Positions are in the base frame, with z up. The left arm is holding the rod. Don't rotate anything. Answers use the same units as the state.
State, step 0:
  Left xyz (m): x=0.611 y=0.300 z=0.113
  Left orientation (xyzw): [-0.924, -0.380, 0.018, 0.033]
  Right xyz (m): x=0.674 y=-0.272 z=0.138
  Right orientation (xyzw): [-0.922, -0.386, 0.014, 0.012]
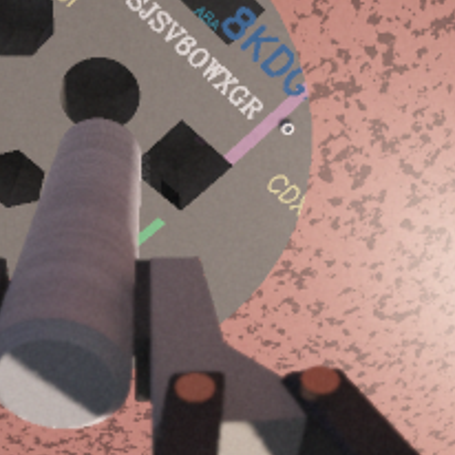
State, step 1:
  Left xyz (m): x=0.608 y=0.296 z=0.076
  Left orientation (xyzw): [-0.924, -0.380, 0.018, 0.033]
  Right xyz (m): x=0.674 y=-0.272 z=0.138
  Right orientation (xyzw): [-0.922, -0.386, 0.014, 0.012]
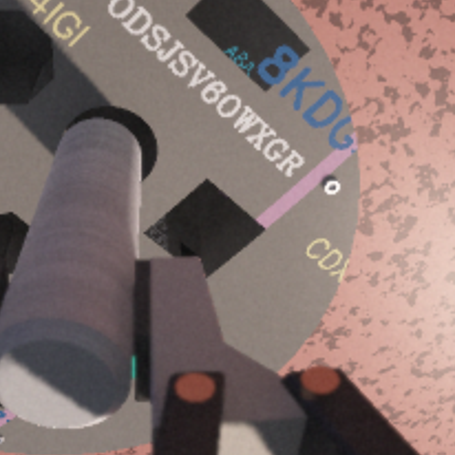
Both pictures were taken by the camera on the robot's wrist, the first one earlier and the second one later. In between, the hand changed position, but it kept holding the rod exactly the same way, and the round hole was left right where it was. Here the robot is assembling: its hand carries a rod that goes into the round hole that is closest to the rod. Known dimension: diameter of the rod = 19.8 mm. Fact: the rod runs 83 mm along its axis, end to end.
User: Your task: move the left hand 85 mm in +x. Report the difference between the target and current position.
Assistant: x=0.085 y=0.000 z=0.000

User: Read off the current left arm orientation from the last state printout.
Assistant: [-0.924, -0.380, 0.018, 0.033]
